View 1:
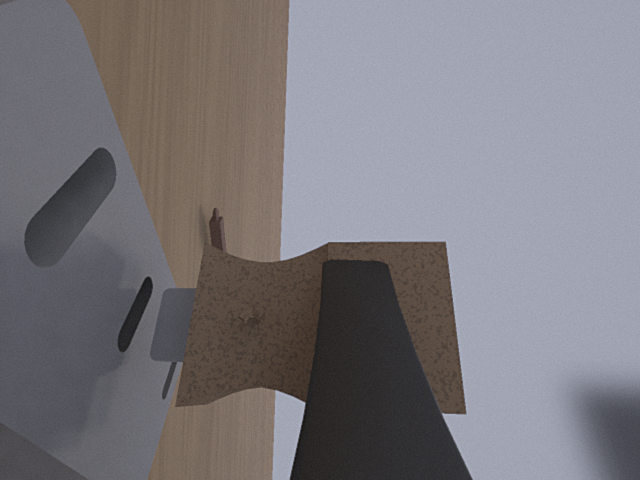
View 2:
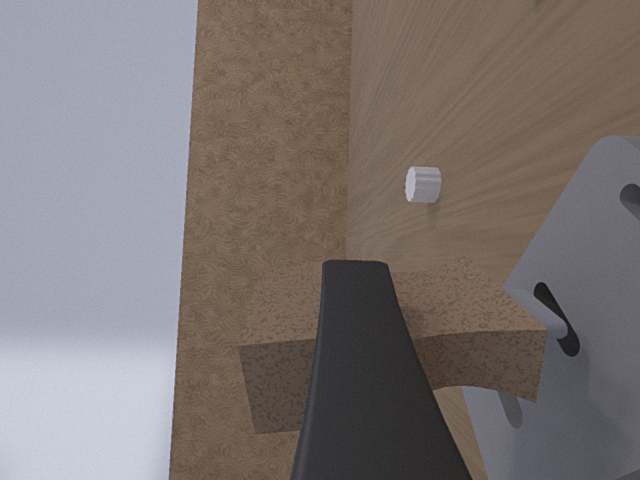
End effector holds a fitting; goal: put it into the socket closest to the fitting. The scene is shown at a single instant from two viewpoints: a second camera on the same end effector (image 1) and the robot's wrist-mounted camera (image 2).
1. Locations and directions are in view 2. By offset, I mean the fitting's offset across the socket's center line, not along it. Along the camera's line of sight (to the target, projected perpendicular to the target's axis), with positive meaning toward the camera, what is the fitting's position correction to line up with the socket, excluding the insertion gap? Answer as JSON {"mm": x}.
{"mm": -3.3}
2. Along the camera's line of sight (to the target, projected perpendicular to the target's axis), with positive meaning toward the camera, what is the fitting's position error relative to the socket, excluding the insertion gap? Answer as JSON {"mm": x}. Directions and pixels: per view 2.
{"mm": 3.3}
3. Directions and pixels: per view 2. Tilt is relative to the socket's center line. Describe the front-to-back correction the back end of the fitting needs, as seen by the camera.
Leaning toward the camera
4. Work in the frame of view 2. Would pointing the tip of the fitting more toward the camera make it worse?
Yes
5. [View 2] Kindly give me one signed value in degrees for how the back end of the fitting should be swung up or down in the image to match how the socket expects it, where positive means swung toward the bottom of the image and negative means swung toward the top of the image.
-7°
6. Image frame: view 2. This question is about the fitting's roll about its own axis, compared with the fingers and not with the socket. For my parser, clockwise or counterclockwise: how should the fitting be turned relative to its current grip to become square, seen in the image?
clockwise
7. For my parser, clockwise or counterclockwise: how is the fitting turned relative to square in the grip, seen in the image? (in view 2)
counterclockwise
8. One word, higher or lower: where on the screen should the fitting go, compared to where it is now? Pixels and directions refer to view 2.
lower
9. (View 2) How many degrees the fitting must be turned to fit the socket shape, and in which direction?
23° clockwise
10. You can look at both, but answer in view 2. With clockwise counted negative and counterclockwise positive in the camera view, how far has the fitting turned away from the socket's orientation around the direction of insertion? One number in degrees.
+23°
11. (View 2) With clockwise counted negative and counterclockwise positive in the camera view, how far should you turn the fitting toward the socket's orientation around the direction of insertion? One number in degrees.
-23°
